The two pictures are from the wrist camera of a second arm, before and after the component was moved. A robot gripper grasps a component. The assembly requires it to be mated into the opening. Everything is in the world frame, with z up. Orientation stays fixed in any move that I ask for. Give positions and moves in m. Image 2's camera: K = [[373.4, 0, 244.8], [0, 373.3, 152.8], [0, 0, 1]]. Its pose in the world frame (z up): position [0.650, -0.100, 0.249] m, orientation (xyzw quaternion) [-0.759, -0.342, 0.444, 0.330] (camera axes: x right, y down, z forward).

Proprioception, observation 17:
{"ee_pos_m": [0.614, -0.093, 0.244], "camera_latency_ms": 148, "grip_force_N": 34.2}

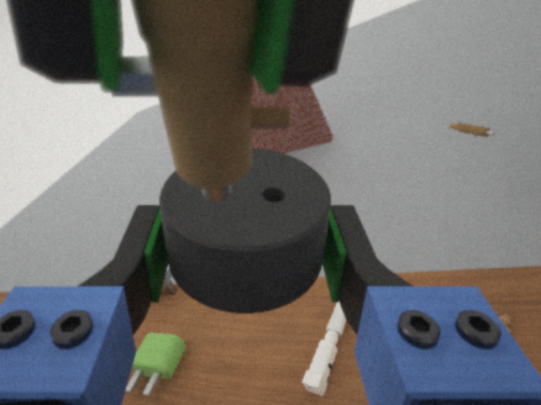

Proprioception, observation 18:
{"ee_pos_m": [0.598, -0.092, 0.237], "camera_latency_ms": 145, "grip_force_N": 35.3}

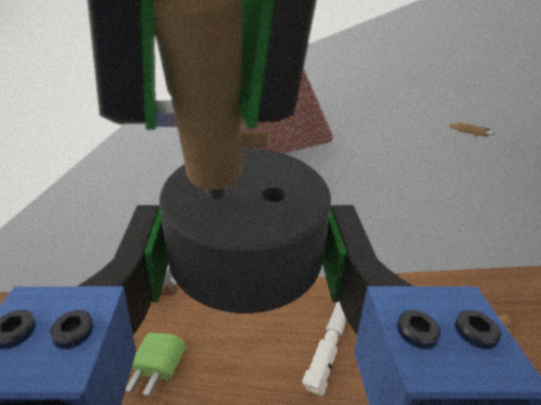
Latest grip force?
35.3 N
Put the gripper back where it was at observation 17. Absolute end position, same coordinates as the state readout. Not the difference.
[0.614, -0.093, 0.244]
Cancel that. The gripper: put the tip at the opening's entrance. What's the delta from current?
[0.001, 0.009, -0.007]
